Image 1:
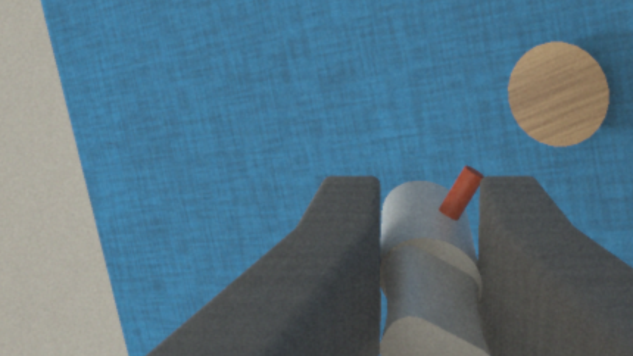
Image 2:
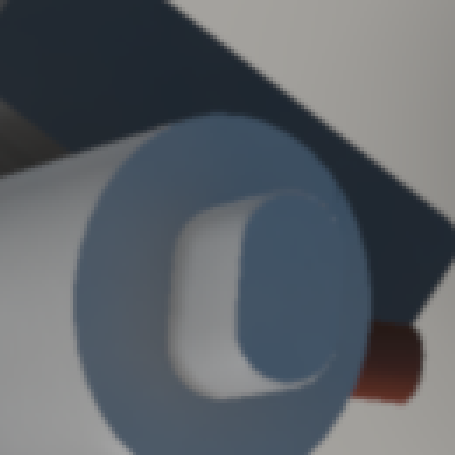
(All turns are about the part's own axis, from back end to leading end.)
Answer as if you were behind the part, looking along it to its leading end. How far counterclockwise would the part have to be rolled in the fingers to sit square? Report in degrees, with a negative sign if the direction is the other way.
30
